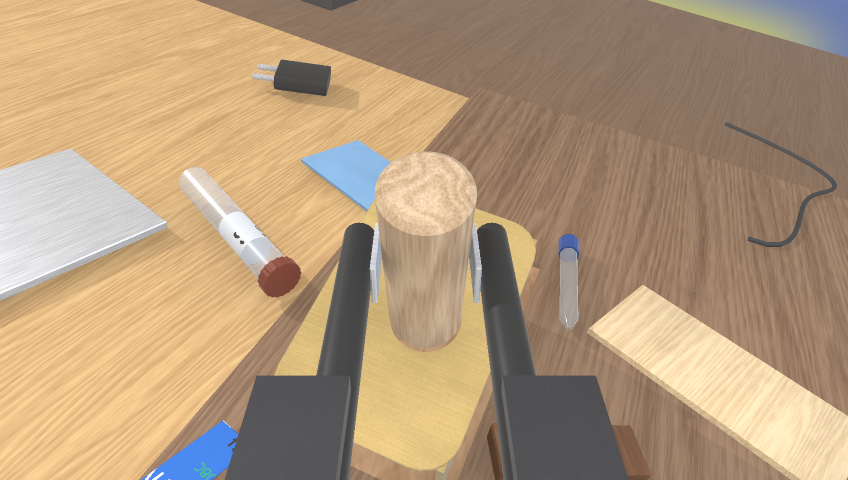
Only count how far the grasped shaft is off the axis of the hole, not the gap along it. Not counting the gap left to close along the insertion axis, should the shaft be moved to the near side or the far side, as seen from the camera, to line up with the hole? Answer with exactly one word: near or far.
far
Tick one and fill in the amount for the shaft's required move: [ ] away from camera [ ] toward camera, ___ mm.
Away from camera, 3 mm
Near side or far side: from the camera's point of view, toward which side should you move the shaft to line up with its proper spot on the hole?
Far side
